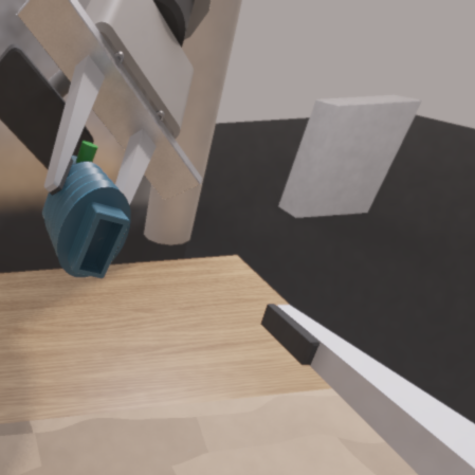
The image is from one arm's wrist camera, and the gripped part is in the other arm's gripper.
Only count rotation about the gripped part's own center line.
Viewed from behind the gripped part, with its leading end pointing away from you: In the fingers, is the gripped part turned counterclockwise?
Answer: No
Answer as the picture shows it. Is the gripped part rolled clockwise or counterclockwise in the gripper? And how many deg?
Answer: Counterclockwise, 29°
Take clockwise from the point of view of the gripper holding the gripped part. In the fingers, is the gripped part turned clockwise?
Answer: Yes
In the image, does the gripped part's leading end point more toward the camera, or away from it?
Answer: Toward
